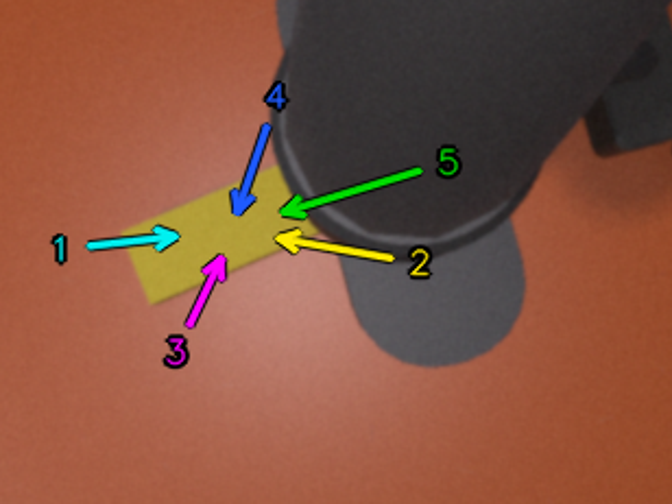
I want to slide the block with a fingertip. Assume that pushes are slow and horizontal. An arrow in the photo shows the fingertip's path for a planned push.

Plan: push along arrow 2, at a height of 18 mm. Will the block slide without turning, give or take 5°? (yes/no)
no
